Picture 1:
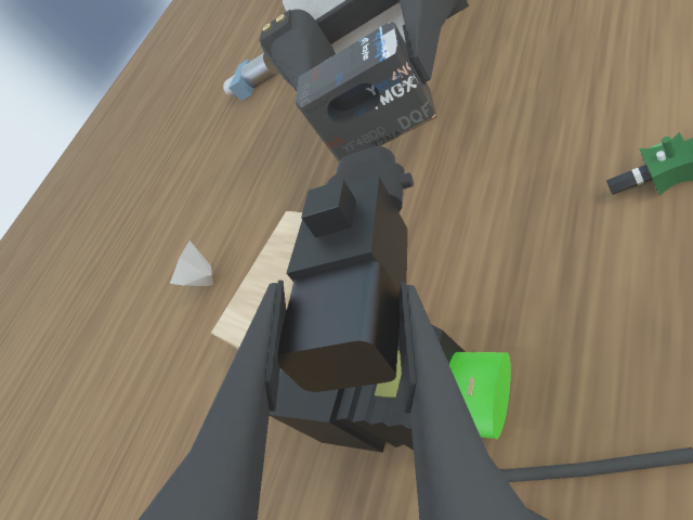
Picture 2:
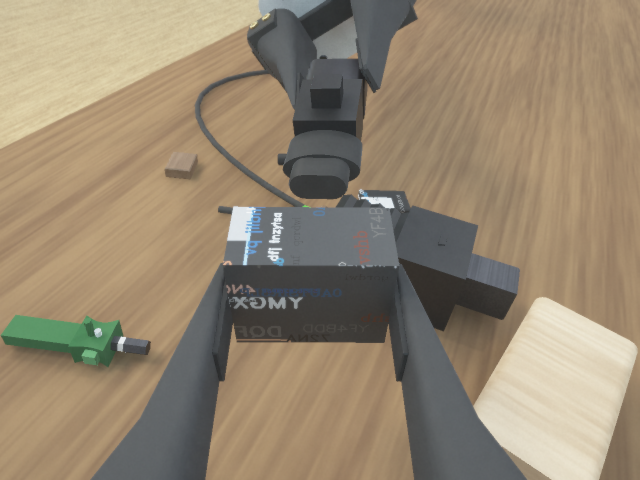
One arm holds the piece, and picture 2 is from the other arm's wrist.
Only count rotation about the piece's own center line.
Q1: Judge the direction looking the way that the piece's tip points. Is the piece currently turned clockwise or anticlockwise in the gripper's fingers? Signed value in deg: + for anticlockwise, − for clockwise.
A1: 27
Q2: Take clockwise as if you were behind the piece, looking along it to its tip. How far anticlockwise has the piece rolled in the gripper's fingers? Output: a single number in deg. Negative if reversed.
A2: 27
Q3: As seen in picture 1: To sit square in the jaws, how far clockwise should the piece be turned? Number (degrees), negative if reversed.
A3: 27
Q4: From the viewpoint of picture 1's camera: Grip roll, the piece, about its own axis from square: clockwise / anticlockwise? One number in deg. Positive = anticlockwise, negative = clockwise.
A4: 27
